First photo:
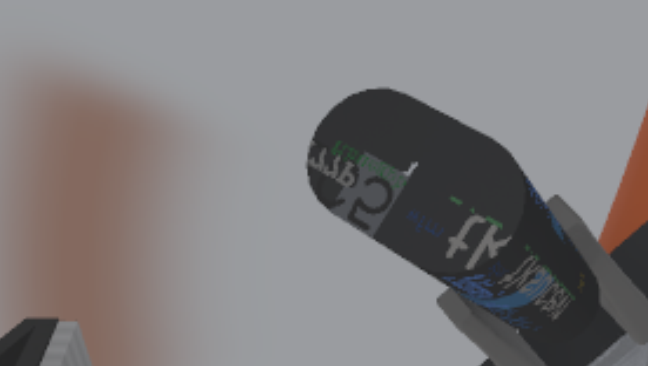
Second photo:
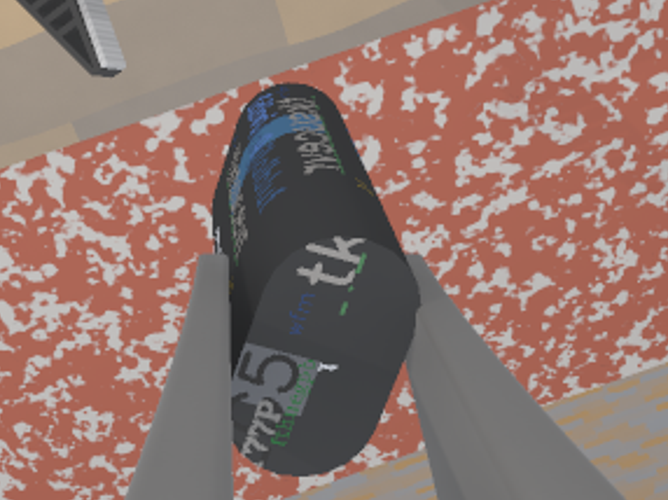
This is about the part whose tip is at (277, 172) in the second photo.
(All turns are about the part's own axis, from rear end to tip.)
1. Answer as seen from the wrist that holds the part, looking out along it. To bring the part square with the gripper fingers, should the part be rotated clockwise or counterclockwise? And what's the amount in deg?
17.1 degrees counterclockwise

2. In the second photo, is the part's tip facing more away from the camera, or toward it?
Away
